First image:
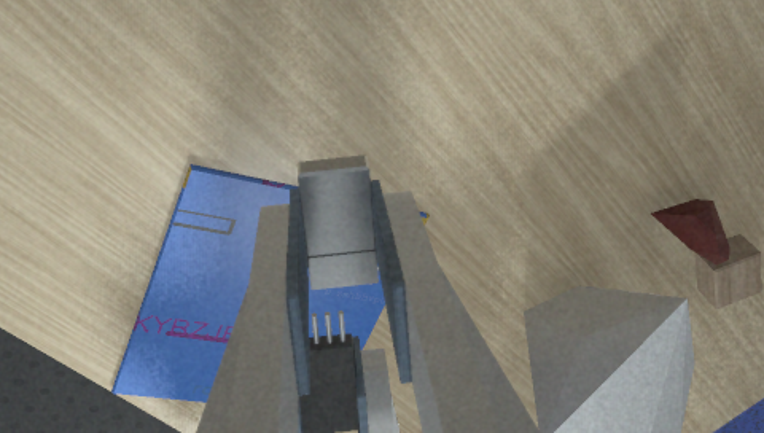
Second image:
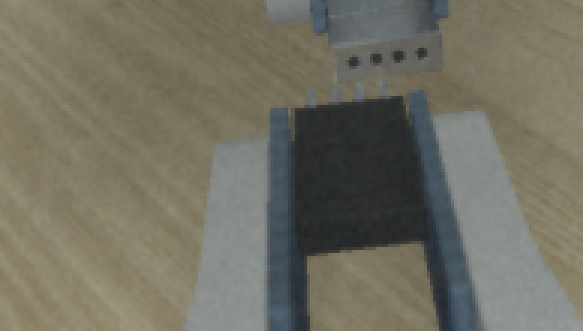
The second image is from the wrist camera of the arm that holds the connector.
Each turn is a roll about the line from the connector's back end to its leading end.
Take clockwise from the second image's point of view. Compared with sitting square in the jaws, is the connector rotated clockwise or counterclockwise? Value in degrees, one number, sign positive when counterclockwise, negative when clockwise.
0

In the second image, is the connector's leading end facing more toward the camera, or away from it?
Away
